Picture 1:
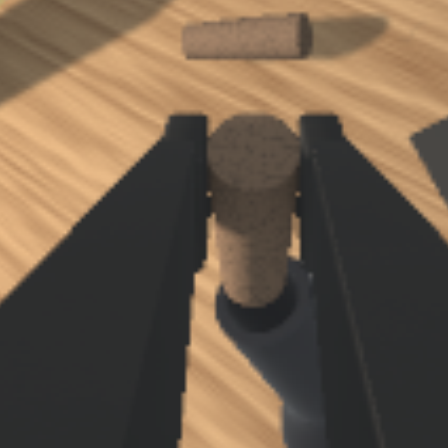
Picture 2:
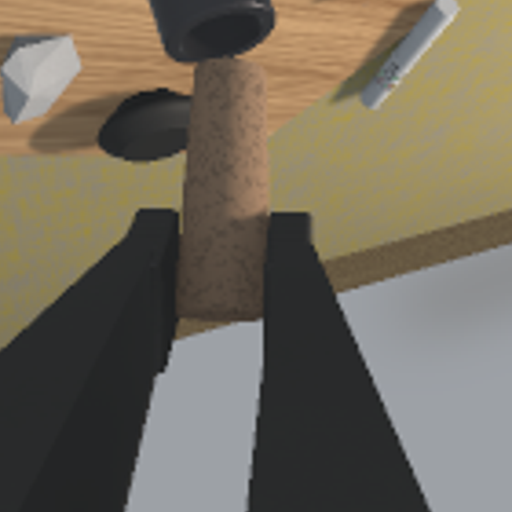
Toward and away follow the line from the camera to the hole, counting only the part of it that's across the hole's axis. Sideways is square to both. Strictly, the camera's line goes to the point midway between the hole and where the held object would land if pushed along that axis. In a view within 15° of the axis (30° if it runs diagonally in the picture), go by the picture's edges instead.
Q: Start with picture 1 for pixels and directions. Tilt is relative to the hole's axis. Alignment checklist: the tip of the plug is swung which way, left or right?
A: left
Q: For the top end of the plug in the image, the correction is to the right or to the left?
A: left
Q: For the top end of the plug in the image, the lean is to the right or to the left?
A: right
